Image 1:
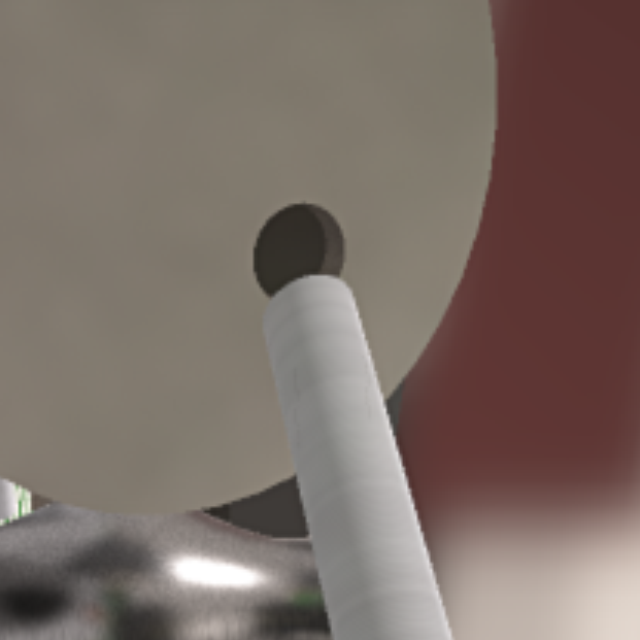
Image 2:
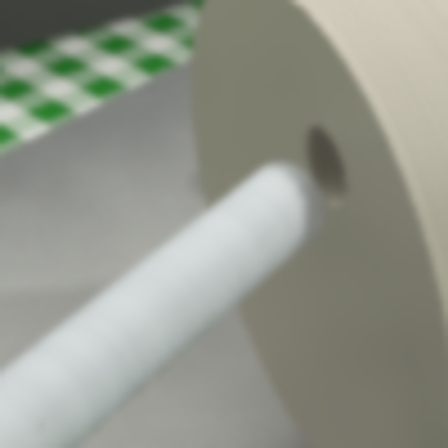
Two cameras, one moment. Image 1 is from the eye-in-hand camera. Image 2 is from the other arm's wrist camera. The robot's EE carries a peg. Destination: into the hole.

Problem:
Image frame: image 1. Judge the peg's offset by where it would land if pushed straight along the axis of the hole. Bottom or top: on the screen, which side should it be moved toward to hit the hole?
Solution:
top
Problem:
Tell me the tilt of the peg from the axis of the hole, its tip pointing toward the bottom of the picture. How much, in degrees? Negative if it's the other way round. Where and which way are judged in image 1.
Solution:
-34
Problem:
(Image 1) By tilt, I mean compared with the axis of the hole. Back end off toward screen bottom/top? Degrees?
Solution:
Toward screen bottom, 34°
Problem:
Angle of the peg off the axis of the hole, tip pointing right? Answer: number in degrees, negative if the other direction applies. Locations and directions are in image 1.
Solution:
-7
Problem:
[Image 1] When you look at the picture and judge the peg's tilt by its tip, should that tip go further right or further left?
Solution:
The tip should go further right.
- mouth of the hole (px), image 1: [299, 256]
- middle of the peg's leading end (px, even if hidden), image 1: [307, 311]
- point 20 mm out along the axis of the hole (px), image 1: [320, 265]
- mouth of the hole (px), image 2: [325, 165]
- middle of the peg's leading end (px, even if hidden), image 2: [290, 200]
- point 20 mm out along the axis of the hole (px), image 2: [210, 202]
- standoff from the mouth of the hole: 9.4 mm
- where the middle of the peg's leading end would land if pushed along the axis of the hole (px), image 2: [345, 182]
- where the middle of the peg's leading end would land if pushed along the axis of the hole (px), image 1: [297, 304]
